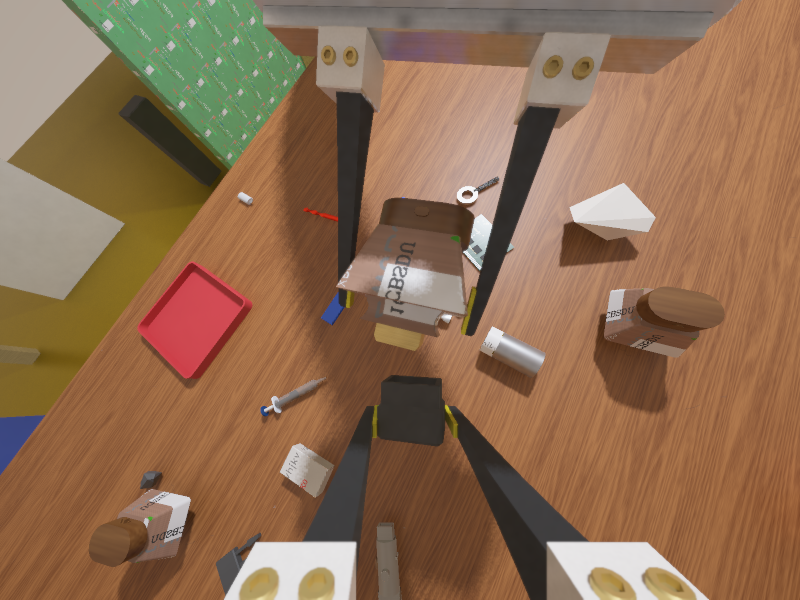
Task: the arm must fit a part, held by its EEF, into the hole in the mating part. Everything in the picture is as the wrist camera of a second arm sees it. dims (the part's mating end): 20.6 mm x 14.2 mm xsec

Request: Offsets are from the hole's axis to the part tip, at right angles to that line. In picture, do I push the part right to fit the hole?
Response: Yes

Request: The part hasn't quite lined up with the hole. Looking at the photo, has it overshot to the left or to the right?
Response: It has overshot to the left.

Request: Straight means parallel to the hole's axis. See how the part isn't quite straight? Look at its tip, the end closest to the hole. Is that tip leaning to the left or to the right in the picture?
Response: Left

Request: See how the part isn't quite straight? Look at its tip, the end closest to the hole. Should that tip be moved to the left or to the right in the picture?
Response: Right

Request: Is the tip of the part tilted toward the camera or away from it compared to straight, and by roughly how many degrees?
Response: Away from the camera, 3°
